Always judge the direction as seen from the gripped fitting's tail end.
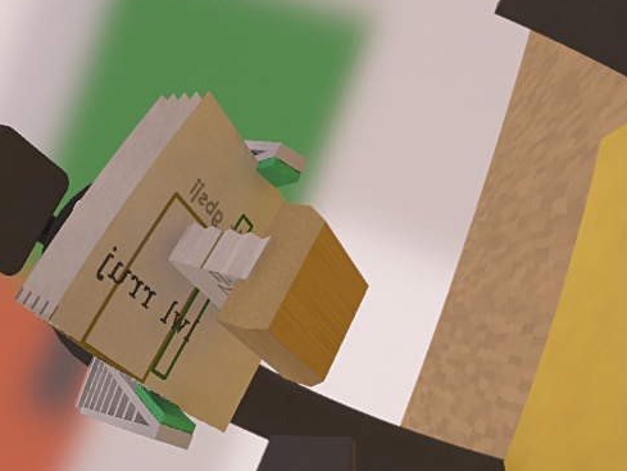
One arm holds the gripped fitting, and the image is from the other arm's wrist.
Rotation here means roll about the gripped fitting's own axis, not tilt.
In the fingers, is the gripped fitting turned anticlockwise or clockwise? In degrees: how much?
Anticlockwise, 12°
